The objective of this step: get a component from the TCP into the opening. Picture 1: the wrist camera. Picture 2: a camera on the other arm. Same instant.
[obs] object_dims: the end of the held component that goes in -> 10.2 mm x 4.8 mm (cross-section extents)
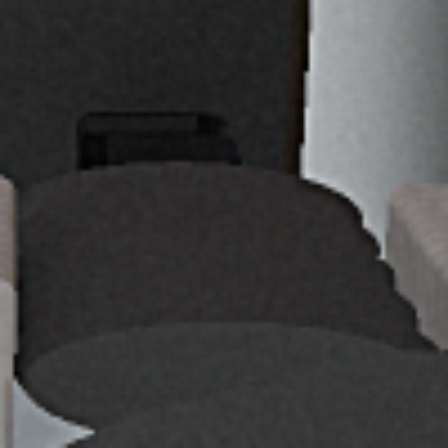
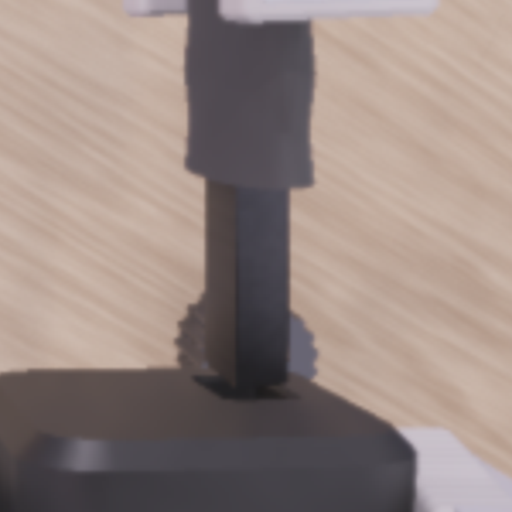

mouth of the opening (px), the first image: (152, 153)
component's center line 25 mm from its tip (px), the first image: (192, 243)
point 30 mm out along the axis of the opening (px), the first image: (191, 274)
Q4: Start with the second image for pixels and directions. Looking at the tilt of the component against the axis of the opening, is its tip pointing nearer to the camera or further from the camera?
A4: further
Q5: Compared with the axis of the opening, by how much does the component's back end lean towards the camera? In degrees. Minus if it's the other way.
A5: 3.0
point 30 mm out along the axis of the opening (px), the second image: (260, 34)
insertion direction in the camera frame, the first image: [-0.05, -0.31, 0.95]
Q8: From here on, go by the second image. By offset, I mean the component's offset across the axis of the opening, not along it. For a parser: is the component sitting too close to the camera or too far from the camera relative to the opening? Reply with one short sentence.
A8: It is too far from the camera.
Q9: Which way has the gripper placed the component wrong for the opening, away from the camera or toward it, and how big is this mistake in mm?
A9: Away from the camera, 1.6 mm.
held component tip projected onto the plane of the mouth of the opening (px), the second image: (245, 384)
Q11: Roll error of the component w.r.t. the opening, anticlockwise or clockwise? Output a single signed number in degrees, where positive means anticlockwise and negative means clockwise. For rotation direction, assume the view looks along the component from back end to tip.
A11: 0.0
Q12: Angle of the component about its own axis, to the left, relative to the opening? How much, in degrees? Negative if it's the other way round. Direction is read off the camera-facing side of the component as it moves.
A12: 0.0
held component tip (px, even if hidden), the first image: (170, 163)
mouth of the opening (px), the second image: (244, 387)
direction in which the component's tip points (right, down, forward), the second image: [0.03, 0.96, 0.29]
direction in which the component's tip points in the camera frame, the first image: [-0.01, -0.26, 0.97]
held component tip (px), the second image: (246, 374)
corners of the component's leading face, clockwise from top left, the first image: (112, 135), (230, 137), (228, 191), (110, 189)
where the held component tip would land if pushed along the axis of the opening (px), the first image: (169, 160)
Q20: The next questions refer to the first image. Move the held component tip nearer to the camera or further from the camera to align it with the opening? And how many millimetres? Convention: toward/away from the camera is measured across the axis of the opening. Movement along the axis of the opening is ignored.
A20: 1.0 mm nearer
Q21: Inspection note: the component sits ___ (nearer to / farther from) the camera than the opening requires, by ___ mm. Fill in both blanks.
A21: Farther from, 1.0 mm
